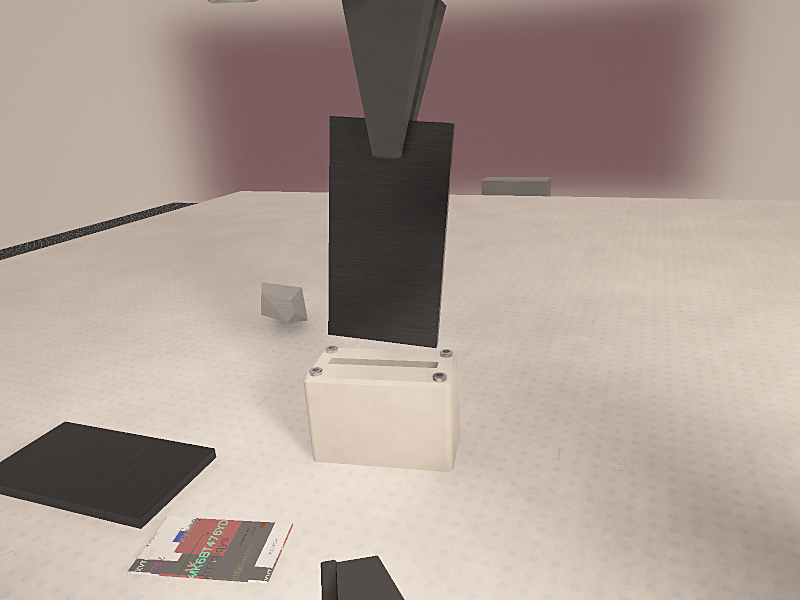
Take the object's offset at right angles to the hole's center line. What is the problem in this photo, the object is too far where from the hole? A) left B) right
B
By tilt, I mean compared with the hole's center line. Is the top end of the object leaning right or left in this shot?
Right.
